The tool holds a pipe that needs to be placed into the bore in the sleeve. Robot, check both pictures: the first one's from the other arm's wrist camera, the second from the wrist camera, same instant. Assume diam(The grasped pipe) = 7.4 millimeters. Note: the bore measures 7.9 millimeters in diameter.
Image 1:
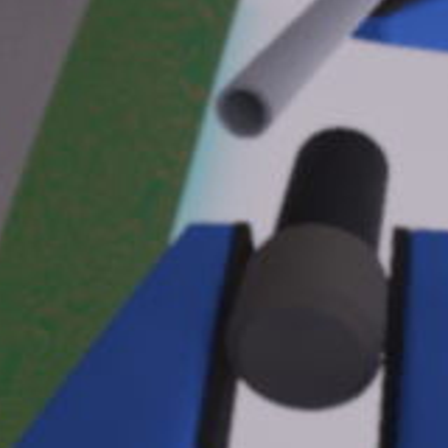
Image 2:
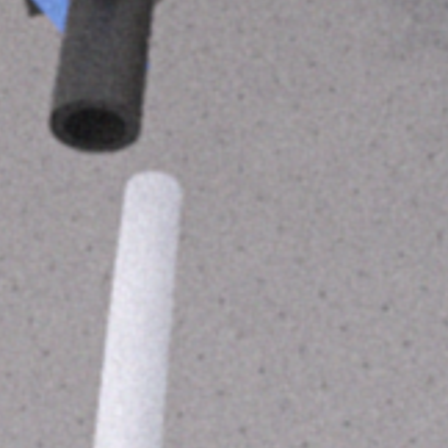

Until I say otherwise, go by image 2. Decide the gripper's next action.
Tilt the pipe's tail end 11° further from the camera, pivoting on its tip. Shift the pipe 0.83 cm to the left and 1.10 cm nearer to the camera. Then push it straight in.
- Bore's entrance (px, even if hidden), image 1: (341, 170)
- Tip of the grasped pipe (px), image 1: (243, 111)
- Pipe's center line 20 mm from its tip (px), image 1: (297, 53)
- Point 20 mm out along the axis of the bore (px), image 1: (355, 104)
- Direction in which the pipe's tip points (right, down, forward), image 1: [-0.21, 0.52, -0.83]
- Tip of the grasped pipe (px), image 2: (153, 191)
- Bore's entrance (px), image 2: (94, 127)
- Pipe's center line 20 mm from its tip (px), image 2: (141, 306)
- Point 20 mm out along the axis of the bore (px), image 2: (79, 263)
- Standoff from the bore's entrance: 0.17 cm
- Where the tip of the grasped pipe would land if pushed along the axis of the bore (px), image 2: (154, 181)
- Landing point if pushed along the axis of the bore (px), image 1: (240, 117)
